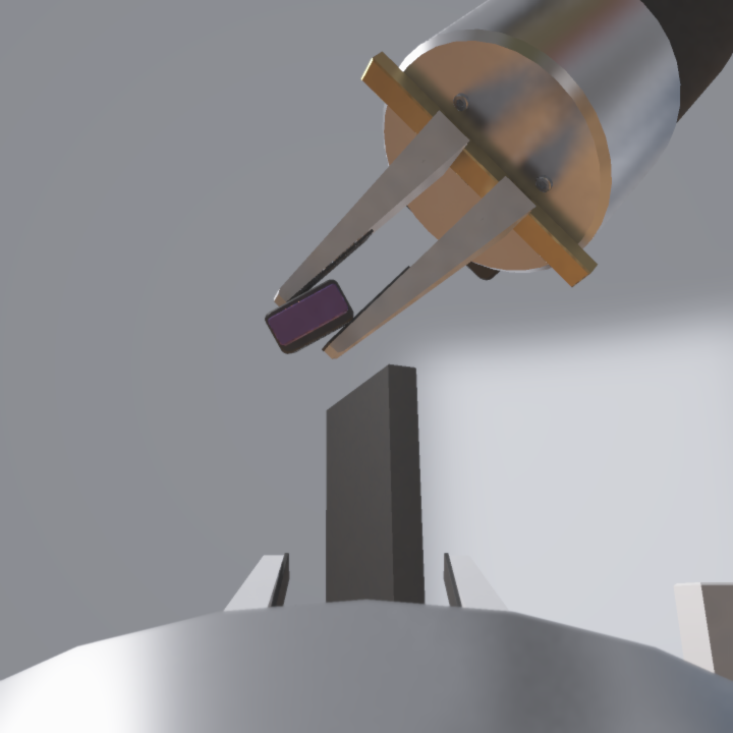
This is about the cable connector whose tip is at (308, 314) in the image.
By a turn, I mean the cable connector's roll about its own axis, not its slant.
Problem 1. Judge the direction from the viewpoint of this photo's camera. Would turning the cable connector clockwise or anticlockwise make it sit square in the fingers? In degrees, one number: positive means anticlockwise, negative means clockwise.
+17

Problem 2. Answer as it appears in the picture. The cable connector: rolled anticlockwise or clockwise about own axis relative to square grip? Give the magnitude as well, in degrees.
17 degrees clockwise

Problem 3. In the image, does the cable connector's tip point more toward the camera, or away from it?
Toward

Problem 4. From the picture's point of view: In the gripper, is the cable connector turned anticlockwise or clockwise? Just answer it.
Clockwise
